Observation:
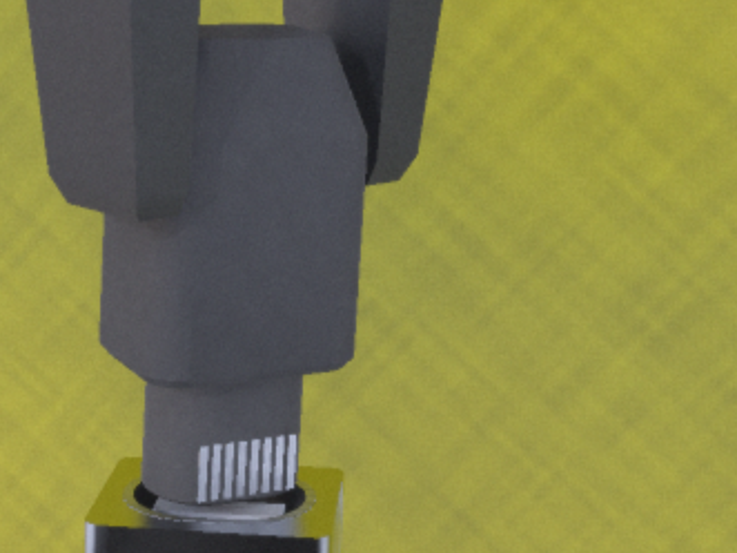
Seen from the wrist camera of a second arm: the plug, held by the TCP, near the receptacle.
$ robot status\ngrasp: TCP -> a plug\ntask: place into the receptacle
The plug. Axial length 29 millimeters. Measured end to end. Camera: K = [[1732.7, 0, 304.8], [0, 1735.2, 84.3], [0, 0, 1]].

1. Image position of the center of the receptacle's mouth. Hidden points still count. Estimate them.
[219, 494]
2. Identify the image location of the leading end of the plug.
[219, 481]
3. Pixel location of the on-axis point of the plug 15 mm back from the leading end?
[231, 250]
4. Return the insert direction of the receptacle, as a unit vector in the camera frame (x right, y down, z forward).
[-0.02, 0.99, 0.12]
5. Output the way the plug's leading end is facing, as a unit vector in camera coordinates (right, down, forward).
[-0.06, 0.99, 0.15]
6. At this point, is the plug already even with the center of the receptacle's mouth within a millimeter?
Yes
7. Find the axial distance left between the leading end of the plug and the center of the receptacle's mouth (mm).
0.3
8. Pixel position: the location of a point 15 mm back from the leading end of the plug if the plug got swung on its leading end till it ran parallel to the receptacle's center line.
[224, 248]
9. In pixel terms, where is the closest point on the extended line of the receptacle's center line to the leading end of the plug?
[219, 490]
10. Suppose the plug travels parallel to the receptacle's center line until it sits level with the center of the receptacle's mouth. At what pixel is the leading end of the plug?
[219, 486]
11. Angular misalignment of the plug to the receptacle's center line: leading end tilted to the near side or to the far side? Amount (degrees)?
2° to the far side
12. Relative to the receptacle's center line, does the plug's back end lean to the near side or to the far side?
Near side
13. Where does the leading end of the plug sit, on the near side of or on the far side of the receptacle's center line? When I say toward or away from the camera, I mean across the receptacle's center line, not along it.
Far side
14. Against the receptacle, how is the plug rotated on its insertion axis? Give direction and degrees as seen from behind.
Anticlockwise 34°
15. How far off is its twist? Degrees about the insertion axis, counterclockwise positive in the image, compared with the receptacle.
+34
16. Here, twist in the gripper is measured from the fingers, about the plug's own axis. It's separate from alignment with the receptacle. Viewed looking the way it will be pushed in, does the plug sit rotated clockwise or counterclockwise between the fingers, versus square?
clockwise
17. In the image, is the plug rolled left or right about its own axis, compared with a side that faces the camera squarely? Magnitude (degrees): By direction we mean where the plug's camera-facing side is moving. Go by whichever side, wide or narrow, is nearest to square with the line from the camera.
27° right
